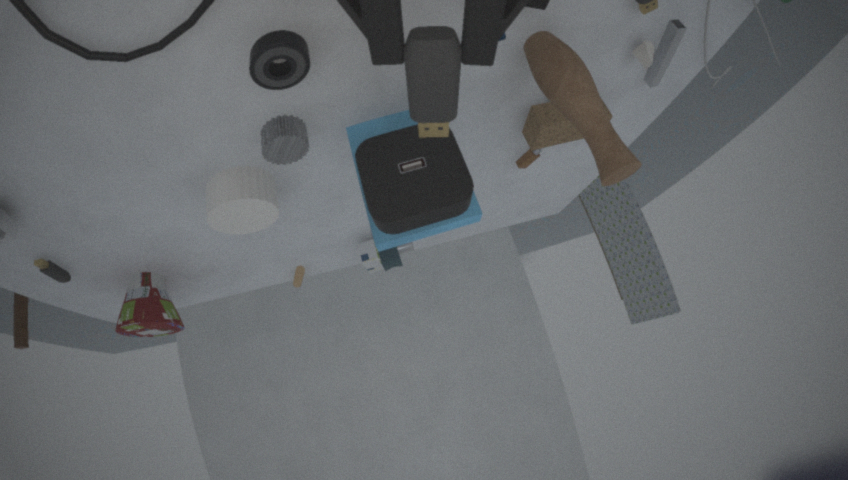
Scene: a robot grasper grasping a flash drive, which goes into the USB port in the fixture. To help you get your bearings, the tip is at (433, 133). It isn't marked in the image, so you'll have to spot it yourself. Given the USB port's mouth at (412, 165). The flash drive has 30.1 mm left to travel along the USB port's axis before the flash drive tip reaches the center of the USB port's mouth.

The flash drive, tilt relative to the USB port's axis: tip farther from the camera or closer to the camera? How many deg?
closer, 2°
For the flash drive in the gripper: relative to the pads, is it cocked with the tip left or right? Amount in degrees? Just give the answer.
right, 1°
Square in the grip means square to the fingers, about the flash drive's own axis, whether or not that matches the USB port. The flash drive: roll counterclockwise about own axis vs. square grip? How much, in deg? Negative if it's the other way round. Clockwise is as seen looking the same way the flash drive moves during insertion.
+2
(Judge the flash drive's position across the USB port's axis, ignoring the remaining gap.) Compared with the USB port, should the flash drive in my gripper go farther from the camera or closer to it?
It should go farther from the camera.
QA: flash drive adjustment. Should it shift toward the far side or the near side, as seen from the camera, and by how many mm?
Far side, 3.1 mm
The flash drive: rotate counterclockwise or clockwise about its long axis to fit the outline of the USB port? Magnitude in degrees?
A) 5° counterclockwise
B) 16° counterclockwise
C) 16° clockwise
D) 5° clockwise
B
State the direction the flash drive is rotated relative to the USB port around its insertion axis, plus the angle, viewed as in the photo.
clockwise, 16°
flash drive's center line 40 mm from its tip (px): (432, 57)
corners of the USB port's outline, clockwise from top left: (398, 164), (423, 157), (426, 166), (401, 172)
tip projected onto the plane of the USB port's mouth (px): (434, 169)
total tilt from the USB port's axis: 3°
